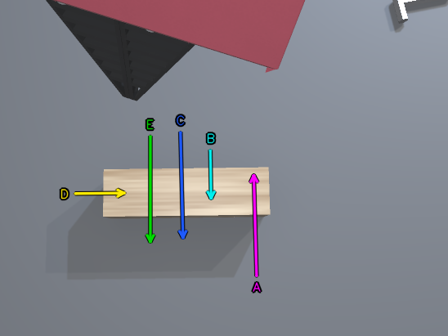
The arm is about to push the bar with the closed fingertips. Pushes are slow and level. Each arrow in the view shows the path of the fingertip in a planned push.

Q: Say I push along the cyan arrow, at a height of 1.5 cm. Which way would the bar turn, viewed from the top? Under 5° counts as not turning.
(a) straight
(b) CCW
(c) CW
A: c
